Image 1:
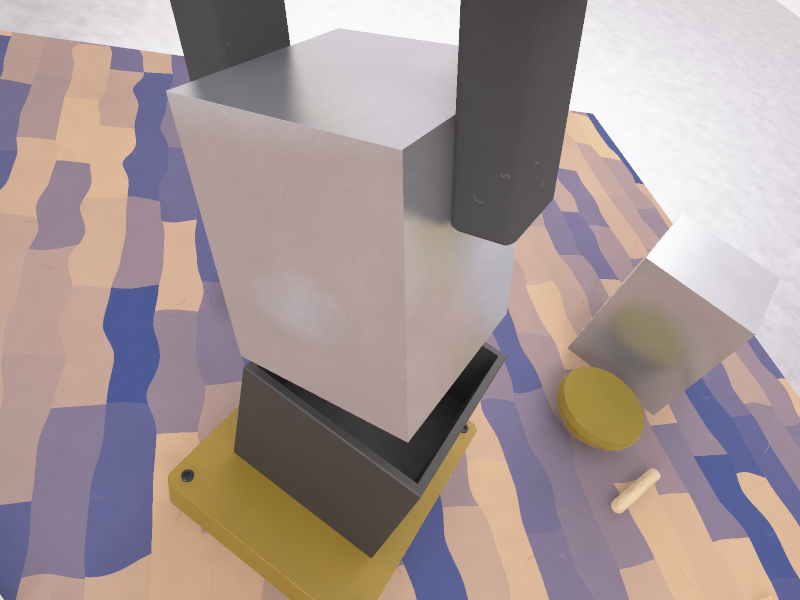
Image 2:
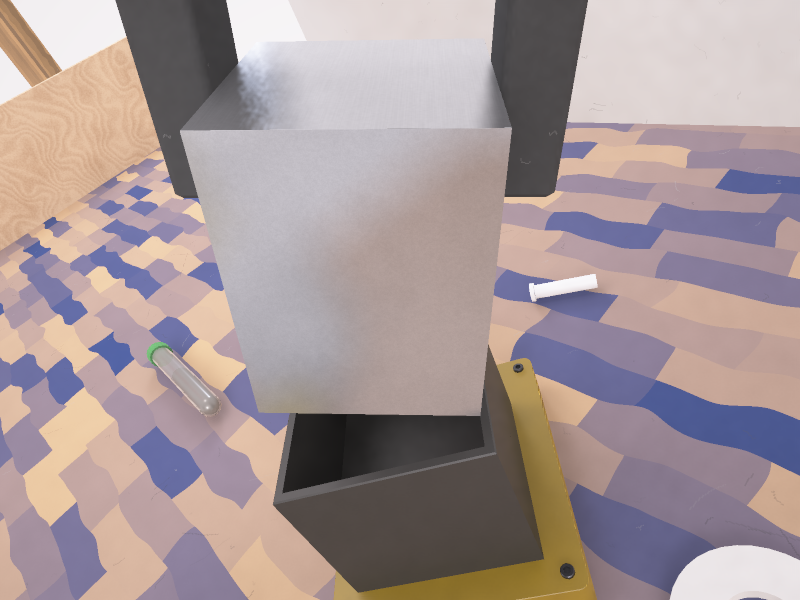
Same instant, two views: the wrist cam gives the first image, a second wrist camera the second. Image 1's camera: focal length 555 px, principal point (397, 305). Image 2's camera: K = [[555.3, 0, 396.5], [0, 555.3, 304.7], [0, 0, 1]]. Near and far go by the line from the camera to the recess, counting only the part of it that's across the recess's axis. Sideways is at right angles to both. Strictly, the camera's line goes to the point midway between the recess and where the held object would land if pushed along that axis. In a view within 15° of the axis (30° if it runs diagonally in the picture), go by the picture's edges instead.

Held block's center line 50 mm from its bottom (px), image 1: (368, 175)
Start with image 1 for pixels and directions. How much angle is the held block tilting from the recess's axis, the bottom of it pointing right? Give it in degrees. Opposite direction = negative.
19
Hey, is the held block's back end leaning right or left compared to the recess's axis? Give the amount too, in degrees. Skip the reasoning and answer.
Left, 19 degrees
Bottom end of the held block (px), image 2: (376, 338)
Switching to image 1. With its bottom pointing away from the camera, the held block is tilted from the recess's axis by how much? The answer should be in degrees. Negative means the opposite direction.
-5
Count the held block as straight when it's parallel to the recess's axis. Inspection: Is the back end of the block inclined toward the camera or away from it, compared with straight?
The back end is inclined 5° away from the camera.
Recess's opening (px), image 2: (380, 389)
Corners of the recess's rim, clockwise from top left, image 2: (307, 348), (462, 302), (484, 446), (282, 493)
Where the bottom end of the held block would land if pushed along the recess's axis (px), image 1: (366, 362)
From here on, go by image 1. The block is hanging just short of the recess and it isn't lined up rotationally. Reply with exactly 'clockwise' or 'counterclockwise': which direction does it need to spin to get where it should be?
counterclockwise
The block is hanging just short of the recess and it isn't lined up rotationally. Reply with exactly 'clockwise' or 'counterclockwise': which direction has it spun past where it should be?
clockwise
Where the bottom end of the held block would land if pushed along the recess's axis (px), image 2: (395, 372)
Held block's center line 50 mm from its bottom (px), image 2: (365, 179)
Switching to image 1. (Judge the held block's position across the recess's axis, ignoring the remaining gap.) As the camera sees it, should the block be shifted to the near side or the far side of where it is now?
the far side
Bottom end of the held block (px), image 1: (378, 334)
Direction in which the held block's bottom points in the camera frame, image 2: [0.02, 0.77, 0.63]
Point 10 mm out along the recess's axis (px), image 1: (395, 342)
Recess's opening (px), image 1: (387, 360)
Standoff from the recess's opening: 15 mm
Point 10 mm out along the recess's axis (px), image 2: (367, 367)
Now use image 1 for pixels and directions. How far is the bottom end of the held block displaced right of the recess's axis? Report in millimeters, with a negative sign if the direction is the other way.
-6
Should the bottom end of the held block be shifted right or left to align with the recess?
Right
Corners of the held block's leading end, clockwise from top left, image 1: (240, 355), (357, 259), (506, 313), (407, 442)
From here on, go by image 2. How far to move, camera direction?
3 mm toward the camera.
